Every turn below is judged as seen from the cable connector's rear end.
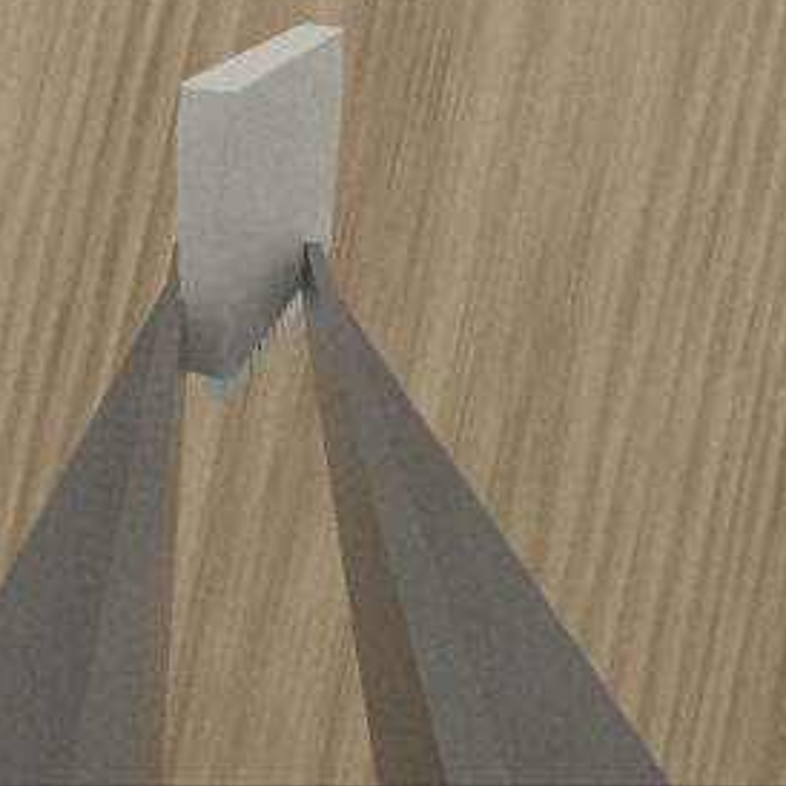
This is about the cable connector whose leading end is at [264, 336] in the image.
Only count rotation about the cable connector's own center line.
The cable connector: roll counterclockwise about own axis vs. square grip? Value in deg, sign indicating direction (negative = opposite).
-26

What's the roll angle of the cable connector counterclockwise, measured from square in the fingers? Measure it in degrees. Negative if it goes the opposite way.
-26
